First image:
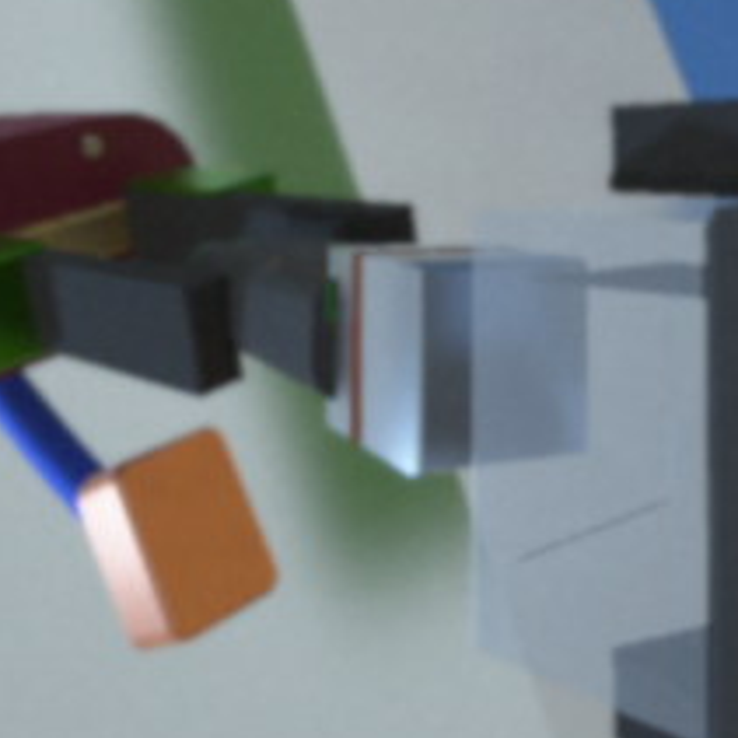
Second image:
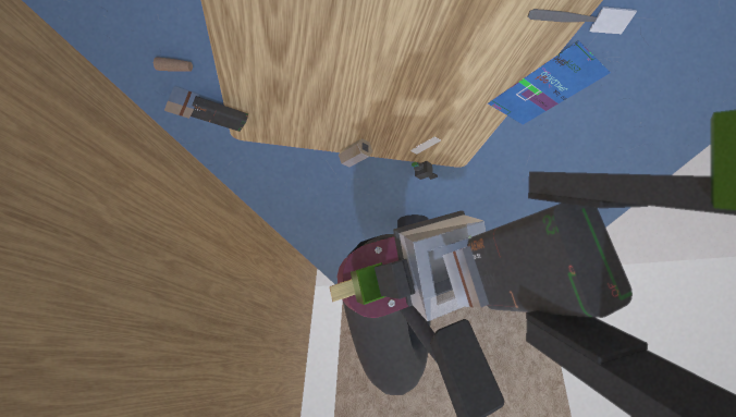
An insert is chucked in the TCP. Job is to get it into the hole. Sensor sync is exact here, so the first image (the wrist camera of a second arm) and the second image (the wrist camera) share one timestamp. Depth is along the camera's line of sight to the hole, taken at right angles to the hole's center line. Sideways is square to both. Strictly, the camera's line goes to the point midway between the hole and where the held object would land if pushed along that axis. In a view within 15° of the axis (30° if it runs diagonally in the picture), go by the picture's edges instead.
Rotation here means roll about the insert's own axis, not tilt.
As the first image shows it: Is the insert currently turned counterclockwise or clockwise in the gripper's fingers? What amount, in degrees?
clockwise, 14 deg
